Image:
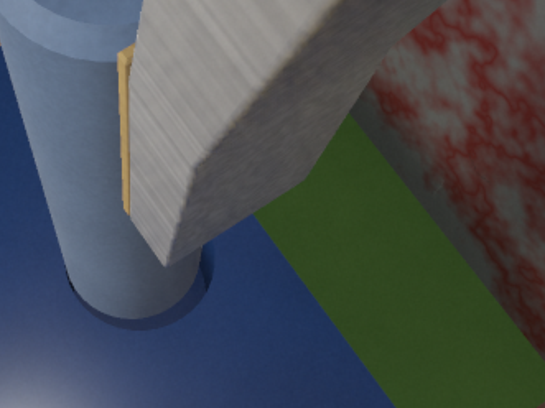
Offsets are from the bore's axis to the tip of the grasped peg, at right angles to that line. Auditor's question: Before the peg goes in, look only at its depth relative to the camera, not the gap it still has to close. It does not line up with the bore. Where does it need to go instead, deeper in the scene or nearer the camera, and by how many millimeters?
Deeper in the scene, 4.0 mm

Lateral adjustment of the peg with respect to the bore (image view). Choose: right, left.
Right

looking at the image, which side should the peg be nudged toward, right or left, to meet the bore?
right

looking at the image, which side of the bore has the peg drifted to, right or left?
left
